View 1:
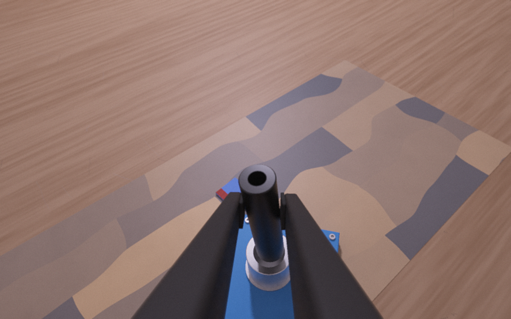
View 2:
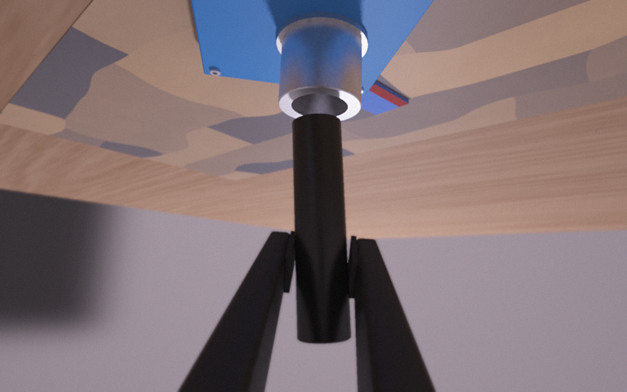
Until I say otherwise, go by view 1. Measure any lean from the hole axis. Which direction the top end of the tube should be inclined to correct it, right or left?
It should be inclined to the right.
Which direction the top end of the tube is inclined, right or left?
It is inclined to the left.
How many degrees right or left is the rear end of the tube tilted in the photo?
4° left.
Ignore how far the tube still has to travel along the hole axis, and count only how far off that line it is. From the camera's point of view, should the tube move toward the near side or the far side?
Toward the far side.
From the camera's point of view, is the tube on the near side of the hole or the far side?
The near side.
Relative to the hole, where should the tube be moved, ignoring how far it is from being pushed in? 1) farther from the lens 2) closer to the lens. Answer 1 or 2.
1
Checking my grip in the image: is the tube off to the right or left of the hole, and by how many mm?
Right, 0.9 mm
